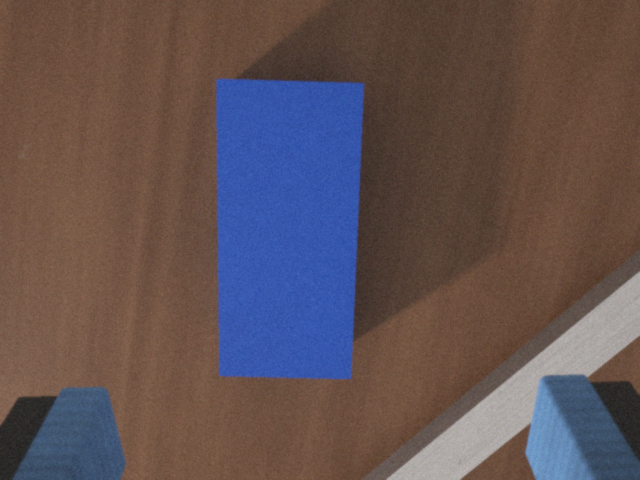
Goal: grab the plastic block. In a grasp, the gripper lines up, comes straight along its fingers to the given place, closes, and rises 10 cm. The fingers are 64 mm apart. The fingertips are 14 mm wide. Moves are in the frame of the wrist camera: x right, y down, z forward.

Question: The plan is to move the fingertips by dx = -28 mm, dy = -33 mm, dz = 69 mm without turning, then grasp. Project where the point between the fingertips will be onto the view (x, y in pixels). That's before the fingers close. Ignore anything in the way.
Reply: [220, 222]

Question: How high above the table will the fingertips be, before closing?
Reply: -2 mm

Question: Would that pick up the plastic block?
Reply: No

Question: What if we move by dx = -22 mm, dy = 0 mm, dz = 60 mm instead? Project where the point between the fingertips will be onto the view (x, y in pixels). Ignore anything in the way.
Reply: [236, 349]

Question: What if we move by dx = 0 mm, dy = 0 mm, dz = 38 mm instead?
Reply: [323, 367]

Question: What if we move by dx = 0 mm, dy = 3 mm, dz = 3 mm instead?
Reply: [324, 435]

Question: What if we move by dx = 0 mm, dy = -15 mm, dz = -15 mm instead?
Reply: [325, 343]

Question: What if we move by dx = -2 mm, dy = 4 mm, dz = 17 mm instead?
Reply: [313, 411]
